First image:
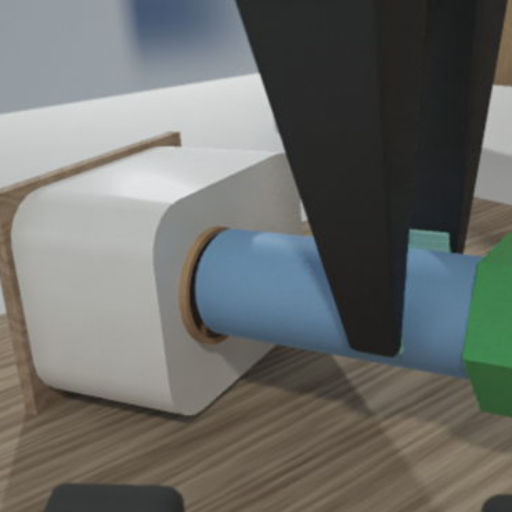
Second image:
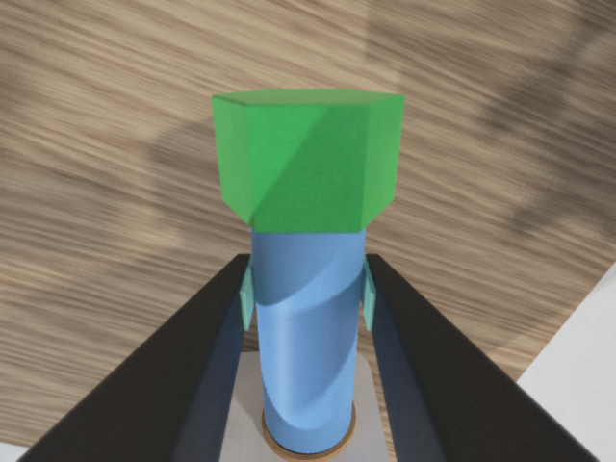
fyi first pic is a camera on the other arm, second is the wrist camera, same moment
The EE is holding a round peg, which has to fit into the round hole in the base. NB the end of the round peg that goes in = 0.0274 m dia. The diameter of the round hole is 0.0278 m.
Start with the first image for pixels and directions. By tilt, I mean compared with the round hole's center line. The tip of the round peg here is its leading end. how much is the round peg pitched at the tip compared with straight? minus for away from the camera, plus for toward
-4°

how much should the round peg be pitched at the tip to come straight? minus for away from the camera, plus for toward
+4°
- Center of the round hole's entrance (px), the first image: (220, 285)
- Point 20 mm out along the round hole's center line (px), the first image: (287, 294)
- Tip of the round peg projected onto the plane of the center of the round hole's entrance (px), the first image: (219, 279)

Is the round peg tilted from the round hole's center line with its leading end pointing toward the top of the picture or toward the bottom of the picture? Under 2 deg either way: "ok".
ok
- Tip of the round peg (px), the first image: (223, 280)
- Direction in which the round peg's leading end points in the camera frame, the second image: [0.00, 0.90, 0.43]
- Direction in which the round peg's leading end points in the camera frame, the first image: [-0.88, -0.09, 0.47]

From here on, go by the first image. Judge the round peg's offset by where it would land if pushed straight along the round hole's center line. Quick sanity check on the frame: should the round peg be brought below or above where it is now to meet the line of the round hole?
Below

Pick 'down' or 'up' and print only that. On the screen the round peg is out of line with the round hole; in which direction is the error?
up
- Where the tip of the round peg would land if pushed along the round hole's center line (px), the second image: (308, 417)
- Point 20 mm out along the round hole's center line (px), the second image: (303, 367)
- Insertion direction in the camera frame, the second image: [0.07, 0.90, 0.42]
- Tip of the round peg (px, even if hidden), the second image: (307, 414)
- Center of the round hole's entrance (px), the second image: (308, 412)
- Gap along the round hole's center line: 1.0 mm
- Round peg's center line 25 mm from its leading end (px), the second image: (307, 356)
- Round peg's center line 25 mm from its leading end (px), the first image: (305, 292)
